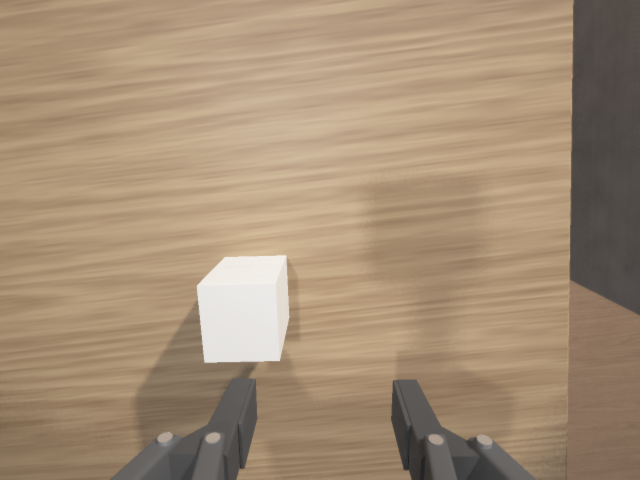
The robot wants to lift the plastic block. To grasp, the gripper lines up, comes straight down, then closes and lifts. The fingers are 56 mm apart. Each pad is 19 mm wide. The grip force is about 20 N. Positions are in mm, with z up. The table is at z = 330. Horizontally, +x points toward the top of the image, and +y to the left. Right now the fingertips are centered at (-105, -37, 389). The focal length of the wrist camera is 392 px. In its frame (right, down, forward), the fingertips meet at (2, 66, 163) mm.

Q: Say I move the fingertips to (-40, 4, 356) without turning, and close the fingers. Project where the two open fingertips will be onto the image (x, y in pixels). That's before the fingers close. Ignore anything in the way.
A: (175, 230) and (296, 230)

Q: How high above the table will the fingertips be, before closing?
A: 26 mm

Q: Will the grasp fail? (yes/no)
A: yes
